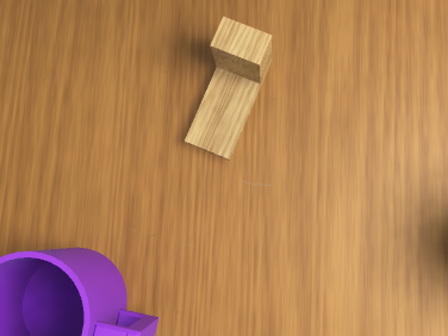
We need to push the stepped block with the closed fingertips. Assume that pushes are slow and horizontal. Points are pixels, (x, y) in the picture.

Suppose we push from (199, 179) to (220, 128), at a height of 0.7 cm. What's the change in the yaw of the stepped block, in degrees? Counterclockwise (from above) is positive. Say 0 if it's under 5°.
0
